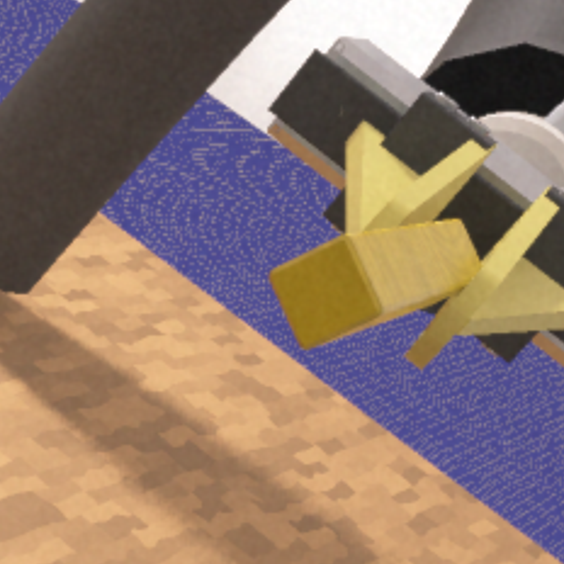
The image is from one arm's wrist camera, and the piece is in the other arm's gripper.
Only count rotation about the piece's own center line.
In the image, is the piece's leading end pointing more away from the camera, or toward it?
toward
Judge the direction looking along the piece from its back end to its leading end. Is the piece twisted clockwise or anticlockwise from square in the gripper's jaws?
anticlockwise
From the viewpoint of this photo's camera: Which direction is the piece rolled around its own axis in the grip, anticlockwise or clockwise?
clockwise
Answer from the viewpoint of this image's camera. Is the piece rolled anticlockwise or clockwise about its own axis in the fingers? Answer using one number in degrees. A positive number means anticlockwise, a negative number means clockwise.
-25
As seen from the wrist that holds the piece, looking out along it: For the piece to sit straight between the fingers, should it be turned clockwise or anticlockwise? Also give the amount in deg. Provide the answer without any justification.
25° clockwise
